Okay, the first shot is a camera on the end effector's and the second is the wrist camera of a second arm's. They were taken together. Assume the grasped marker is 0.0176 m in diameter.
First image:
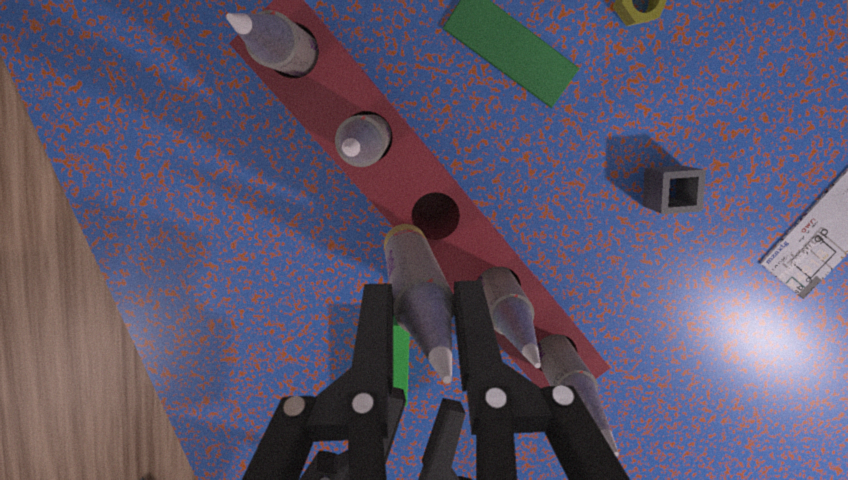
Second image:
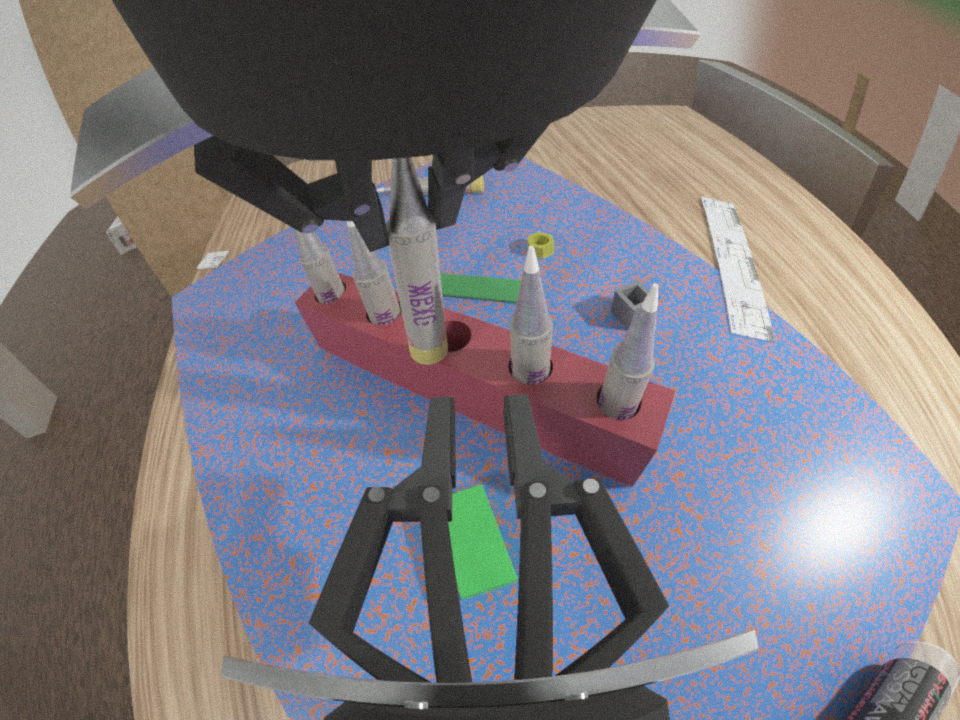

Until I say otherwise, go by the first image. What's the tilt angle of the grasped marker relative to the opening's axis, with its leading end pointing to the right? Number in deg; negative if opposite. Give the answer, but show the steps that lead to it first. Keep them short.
Leading end at (404, 243)
50 mm back along its center line: (417, 284)
If it were straight, that would be at (404, 285)
The difference has a component of 13.3 px to the right
At about 3.15 px/mm, that's 13.3 / 3.15 = 4.2 mm
Its tail end leans asin(4.2 / 50) = 5° that way, so its leading end points to the left
So: -5
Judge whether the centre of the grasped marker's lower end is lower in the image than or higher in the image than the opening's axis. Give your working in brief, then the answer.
Leading end at (404, 243), opening at (435, 216)
Gap along the axis ≈ 6.7 mm
Pushed straight in, it lands at (405, 239)
Its miss has a component of 23.3 px toward the bottom of the picture
Scale that way ≈ 2.27 px/mm
Offset = 23.3 / 2.27 = 10.3 mm
So: lower
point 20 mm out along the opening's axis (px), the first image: (438, 227)
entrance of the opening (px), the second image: (450, 336)
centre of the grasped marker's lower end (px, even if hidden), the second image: (429, 351)
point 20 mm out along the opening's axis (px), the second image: (444, 308)
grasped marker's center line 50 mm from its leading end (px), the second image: (416, 265)
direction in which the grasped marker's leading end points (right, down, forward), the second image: [0.01, 0.63, 0.77]
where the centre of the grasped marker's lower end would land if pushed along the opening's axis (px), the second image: (431, 359)
